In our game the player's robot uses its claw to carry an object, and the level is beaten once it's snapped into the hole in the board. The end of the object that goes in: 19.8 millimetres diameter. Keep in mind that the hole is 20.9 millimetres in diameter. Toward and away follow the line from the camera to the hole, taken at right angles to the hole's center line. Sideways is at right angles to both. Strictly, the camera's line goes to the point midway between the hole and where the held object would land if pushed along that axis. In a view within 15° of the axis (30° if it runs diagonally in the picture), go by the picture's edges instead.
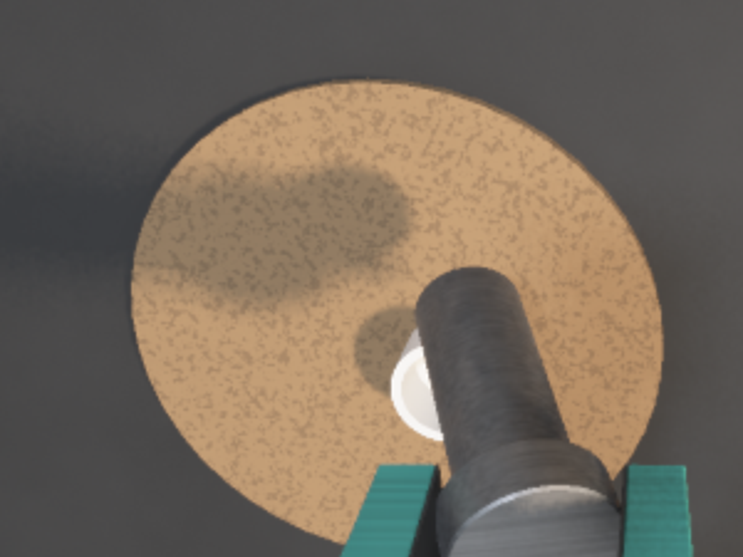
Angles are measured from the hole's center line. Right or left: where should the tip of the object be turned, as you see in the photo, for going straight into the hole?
right
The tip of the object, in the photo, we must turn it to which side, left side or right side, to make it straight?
right
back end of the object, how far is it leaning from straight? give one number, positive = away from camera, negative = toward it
+6°
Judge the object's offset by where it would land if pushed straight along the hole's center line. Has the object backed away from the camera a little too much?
No
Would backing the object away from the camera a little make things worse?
No
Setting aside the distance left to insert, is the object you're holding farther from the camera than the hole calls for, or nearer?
Nearer
